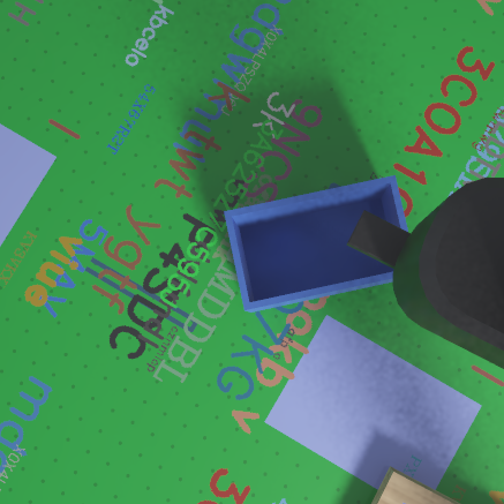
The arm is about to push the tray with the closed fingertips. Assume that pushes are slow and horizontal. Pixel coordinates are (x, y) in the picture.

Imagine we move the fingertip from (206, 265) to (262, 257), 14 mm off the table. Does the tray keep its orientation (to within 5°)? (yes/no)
yes

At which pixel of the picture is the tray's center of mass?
(319, 248)

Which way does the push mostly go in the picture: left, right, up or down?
right
